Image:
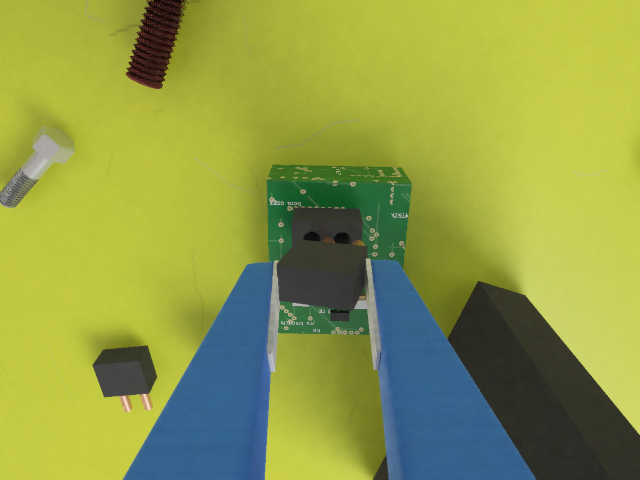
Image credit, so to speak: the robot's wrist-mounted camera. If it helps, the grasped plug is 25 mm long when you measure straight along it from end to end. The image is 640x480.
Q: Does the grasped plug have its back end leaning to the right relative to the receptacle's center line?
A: No

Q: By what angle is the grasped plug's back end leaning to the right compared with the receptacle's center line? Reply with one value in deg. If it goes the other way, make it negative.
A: -17

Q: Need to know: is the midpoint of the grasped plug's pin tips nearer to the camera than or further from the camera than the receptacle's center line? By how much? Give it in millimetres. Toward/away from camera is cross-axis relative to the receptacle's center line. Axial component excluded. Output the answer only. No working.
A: Further, 0.6 mm

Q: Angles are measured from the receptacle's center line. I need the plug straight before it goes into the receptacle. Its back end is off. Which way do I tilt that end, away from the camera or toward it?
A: Away from the camera.

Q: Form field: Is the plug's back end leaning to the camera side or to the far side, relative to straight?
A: The back end leans 2° to the camera side.

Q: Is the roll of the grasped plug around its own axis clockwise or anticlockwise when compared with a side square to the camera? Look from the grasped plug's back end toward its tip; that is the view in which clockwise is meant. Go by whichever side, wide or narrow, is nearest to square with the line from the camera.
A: Anticlockwise
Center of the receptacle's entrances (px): (326, 240)
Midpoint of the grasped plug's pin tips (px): (343, 244)
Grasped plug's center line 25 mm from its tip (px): (314, 287)
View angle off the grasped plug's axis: 27°
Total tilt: 17°
